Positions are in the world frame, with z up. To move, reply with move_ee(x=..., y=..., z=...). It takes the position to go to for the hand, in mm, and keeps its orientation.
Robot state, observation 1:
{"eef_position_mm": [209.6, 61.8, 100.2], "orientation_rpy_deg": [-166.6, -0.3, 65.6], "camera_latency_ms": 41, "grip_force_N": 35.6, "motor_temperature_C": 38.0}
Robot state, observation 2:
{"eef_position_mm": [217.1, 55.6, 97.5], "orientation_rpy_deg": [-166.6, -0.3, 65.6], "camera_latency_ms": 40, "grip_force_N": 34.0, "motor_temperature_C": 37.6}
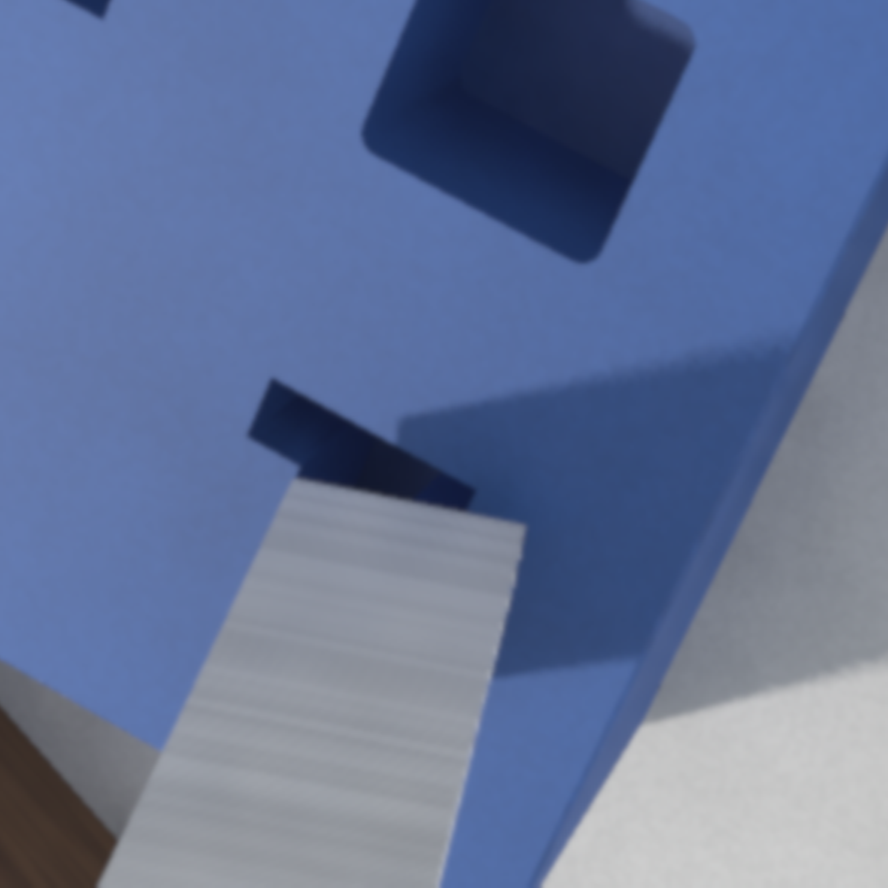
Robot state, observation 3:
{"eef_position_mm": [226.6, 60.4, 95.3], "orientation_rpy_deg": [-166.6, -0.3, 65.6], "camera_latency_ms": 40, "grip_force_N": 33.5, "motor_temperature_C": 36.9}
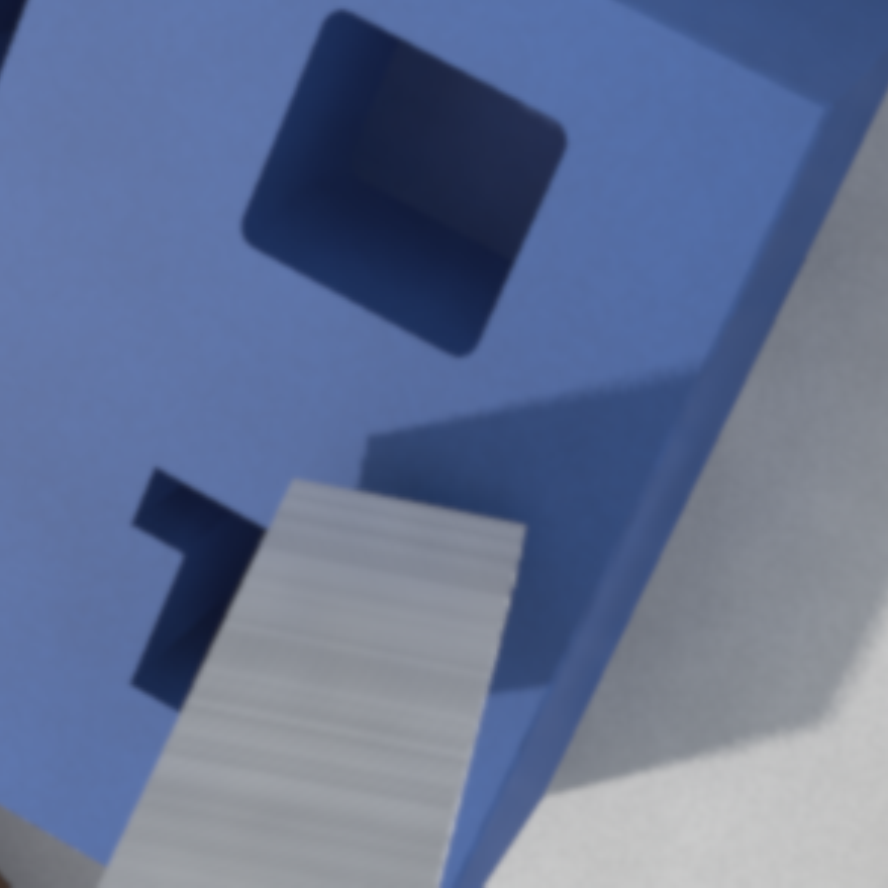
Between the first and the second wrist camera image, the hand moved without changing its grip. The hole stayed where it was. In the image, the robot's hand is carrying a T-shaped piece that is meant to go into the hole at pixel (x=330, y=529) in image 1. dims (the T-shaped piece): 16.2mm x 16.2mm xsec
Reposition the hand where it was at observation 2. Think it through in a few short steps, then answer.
Now at [226.6, 60.4, 95.3]
Move by [-9.5, -4.8, 2.2]
x: 226.6 - 9.5 = 217.1
y: 60.4 - 4.8 = 55.6
z: 95.3 + 2.2 = 97.5
Final answer: move_ee(x=217.1, y=55.6, z=97.5)
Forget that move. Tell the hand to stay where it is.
move_ee(x=226.6, y=60.4, z=95.3)
